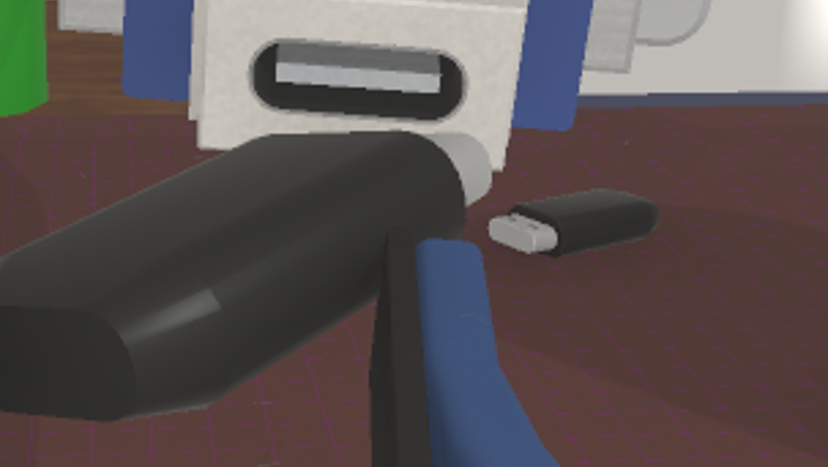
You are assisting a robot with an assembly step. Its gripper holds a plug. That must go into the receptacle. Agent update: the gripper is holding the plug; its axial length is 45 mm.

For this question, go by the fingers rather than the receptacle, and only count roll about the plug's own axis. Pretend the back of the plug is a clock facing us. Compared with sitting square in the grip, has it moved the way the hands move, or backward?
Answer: It has moved backward, 18.2°.
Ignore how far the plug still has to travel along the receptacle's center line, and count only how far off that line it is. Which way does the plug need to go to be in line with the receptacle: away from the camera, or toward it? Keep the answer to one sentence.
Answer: It needs to go toward the camera.
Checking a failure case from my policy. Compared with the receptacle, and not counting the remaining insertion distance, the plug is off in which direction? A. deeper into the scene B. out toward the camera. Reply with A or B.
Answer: A
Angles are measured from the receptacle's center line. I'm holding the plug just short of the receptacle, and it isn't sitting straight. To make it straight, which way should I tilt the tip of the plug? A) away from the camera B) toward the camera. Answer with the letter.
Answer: B
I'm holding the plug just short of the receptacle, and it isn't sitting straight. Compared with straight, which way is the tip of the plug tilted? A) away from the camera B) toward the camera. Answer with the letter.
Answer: A
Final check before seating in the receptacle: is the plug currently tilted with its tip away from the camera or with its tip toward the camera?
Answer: It is tilted with its tip 6.4° away from the camera.
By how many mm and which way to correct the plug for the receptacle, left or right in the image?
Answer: 3.2 mm left
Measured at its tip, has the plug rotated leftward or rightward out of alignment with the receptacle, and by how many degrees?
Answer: Rightward, 33.4°
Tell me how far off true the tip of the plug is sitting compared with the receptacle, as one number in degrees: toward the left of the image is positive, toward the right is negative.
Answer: -33.4°
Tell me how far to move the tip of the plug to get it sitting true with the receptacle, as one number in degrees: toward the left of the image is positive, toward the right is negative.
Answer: 33.4°
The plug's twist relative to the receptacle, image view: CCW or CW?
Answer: CCW
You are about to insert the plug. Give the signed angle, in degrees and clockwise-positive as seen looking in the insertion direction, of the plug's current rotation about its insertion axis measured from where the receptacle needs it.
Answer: -18.5°
